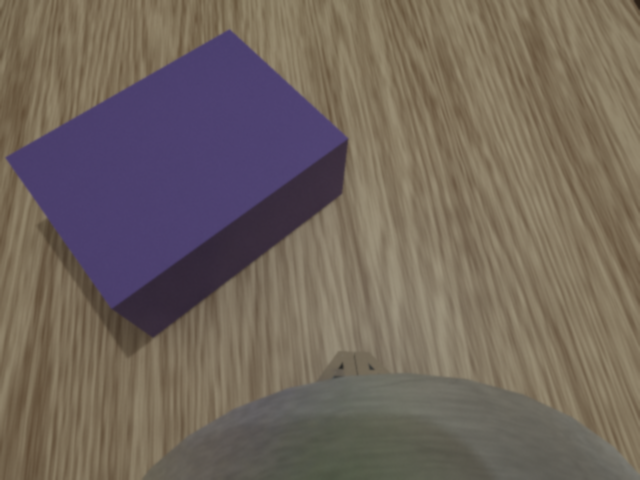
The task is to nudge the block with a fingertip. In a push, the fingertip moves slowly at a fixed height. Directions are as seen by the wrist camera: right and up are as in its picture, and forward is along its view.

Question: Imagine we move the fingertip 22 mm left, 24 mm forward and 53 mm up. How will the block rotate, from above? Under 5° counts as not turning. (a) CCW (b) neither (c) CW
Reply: a

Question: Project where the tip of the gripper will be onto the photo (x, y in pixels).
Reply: (279, 178)

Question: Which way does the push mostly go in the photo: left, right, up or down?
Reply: up

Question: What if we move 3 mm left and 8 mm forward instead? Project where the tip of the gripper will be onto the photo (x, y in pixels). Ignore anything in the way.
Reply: (339, 358)
